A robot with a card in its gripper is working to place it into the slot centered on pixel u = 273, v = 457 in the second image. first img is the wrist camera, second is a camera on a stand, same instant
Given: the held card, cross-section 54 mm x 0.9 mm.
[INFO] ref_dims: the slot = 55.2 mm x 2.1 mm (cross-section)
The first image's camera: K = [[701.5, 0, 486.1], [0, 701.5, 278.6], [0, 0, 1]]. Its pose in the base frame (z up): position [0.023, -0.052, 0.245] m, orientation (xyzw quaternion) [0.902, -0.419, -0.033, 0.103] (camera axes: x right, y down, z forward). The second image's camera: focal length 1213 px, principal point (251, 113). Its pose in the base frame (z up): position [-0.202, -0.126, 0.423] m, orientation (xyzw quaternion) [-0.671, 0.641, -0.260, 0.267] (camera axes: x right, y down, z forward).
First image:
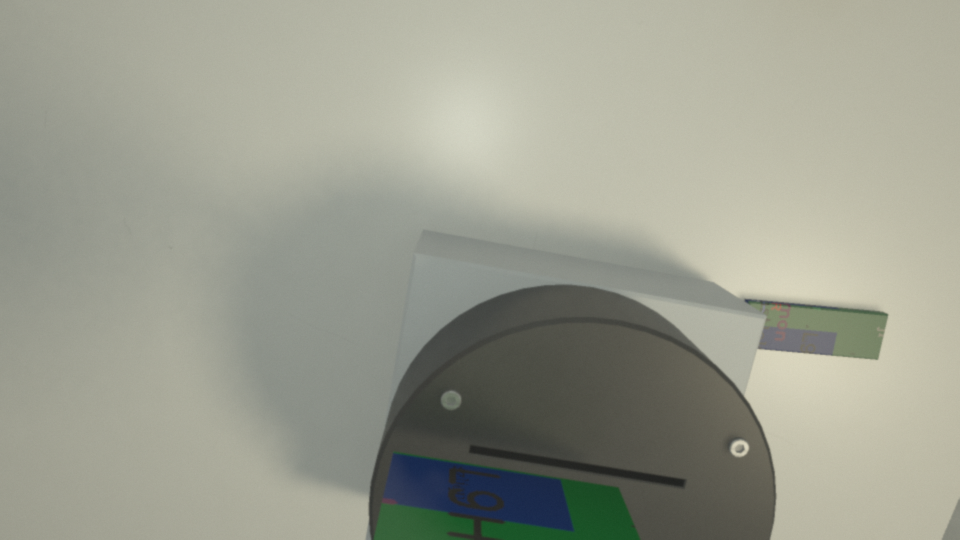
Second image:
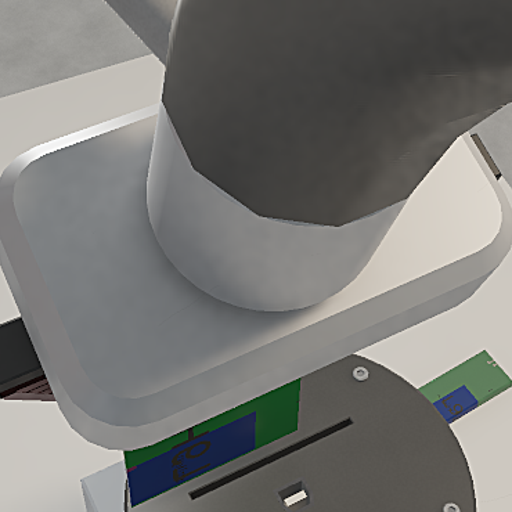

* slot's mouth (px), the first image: (578, 467)
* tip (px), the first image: (506, 470)
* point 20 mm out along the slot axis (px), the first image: (592, 509)
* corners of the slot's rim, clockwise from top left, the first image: (471, 446), (684, 480), (682, 487), (470, 453)
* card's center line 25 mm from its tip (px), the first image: (513, 530)
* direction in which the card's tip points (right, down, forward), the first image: [-0.03, -0.21, 0.98]
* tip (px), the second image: (215, 467)
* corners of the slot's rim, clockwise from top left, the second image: (190, 492), (348, 417), (352, 423), (193, 498)
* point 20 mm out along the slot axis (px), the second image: (274, 424)
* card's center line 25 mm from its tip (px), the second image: (214, 424)
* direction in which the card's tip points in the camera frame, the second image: [-0.01, 0.69, 0.72]
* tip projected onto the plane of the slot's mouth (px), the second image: (216, 481)
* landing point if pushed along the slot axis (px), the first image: (504, 452)
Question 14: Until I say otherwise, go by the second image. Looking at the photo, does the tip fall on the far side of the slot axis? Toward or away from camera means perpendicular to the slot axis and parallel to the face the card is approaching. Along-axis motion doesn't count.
no
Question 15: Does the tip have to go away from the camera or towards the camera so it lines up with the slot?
away
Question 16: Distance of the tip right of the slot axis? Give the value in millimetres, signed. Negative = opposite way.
-17
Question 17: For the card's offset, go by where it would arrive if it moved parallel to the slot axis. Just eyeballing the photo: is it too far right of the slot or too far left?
It's too far left.
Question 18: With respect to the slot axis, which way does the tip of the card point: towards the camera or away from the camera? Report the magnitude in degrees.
0°
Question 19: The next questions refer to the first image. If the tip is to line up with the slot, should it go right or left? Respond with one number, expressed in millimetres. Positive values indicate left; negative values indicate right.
-17
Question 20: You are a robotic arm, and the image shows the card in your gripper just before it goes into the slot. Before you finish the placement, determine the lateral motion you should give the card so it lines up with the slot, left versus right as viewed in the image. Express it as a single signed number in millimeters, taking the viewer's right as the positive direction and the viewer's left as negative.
+17 mm
